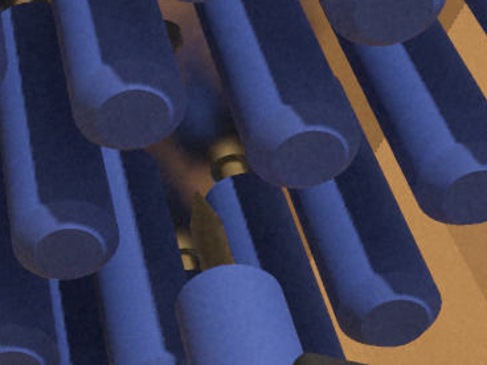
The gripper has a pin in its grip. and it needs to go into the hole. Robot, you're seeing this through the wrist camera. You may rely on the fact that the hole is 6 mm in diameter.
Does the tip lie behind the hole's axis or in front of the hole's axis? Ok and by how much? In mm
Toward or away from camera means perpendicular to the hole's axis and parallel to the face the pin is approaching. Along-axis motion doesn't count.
0 mm
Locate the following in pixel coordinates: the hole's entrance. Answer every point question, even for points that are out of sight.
[159, 39]
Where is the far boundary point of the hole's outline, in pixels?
[164, 57]
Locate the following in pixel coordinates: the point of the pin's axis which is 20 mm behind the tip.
[235, 325]
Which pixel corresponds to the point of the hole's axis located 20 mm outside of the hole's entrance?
[188, 137]
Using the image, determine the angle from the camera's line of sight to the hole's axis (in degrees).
38°
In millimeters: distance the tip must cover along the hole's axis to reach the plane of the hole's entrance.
29 mm
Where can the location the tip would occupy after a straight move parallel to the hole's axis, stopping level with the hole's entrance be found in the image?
[152, 42]
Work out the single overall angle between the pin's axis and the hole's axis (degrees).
0°
